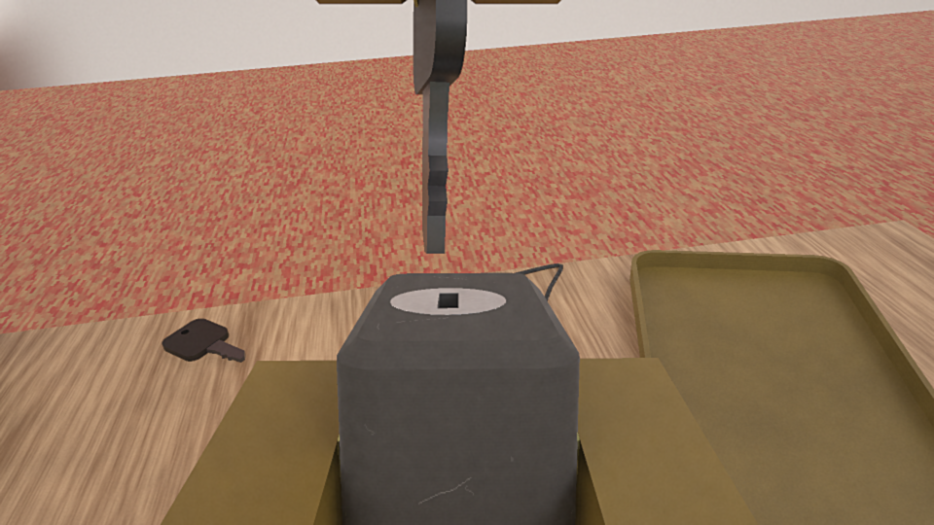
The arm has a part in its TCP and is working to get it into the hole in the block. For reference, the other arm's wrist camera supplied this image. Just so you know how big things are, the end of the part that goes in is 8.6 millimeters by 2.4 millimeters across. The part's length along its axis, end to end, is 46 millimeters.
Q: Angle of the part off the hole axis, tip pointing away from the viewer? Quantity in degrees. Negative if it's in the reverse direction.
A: -3

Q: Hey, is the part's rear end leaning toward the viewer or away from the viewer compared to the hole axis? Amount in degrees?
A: away, 3 deg

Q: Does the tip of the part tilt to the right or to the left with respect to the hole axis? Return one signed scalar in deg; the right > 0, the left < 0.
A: -1

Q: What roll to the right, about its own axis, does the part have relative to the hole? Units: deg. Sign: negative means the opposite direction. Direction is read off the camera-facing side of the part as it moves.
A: 9

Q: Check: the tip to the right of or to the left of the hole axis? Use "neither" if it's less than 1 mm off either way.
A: left

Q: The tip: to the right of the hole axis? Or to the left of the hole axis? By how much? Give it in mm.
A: left, 1.7 mm

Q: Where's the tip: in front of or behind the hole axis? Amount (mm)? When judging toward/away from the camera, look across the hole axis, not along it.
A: behind, 2.9 mm

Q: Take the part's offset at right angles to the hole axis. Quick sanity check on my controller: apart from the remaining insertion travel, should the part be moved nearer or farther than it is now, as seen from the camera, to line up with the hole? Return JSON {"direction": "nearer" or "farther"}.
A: {"direction": "nearer"}

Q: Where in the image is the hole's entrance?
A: (448, 300)

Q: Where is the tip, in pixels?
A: (434, 252)

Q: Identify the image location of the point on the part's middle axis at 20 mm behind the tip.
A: (435, 95)

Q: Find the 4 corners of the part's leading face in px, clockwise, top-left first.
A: (424, 251), (442, 251), (444, 253), (426, 253)

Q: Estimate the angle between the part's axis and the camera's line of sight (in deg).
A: 84 deg

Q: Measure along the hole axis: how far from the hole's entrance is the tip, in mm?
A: 5.7 mm

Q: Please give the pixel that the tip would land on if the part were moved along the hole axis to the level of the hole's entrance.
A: (435, 295)

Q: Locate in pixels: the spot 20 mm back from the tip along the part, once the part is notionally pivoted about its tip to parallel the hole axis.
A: (432, 94)
